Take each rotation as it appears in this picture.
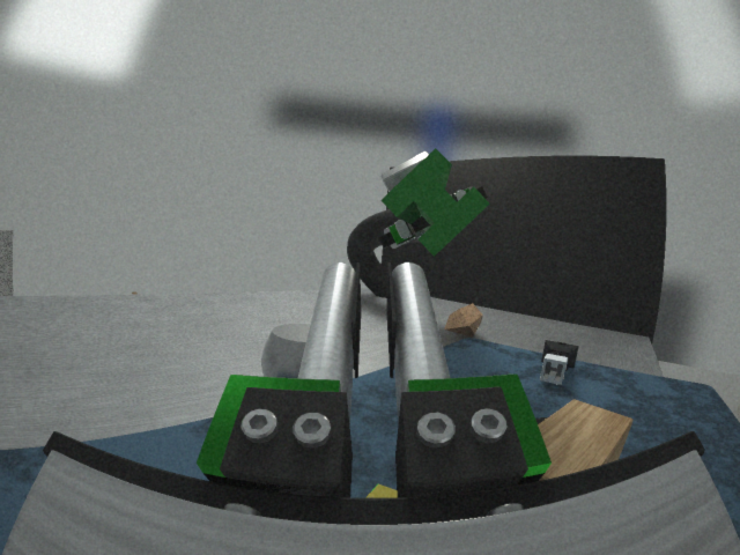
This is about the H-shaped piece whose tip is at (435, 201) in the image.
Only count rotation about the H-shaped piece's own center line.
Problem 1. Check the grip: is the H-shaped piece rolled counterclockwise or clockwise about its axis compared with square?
Counterclockwise
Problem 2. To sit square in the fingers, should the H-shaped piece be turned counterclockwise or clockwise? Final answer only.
Clockwise
